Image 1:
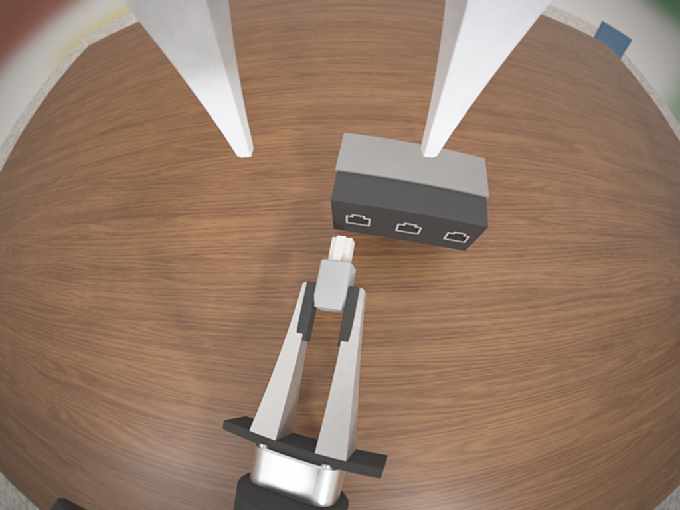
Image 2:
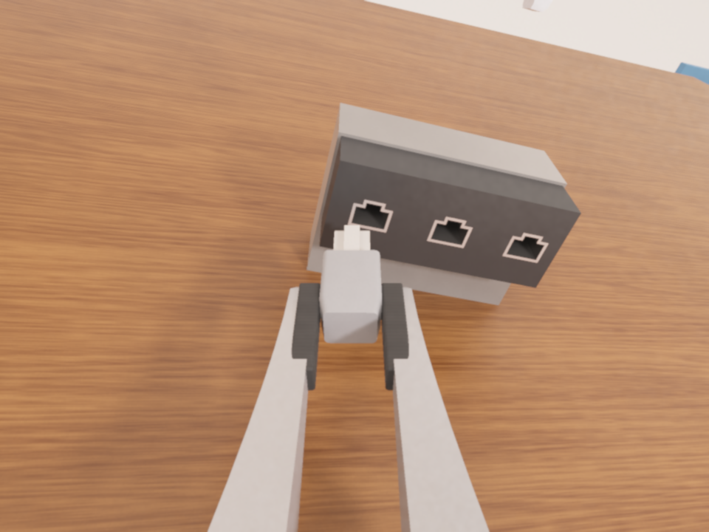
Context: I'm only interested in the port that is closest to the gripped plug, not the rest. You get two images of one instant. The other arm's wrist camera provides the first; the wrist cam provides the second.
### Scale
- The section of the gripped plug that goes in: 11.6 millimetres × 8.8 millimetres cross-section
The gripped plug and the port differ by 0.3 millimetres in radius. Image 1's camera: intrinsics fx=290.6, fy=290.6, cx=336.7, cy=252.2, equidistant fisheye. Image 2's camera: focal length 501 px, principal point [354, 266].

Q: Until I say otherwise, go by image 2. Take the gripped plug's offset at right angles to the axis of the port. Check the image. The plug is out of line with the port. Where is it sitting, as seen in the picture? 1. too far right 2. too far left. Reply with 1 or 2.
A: 2

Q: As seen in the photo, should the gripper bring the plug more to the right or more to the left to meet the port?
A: It should bring it more to the right.

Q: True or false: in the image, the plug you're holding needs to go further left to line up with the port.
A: False

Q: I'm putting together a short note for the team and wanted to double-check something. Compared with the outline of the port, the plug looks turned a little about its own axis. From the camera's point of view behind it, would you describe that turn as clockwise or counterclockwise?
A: Counterclockwise

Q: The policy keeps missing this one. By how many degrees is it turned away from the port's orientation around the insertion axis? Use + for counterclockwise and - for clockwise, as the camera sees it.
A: 14°

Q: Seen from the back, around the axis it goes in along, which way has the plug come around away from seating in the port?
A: Counterclockwise

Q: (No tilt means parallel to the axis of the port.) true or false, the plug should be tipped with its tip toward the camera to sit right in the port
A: false

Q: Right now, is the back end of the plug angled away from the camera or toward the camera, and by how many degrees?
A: Away from the camera, 2 degrees
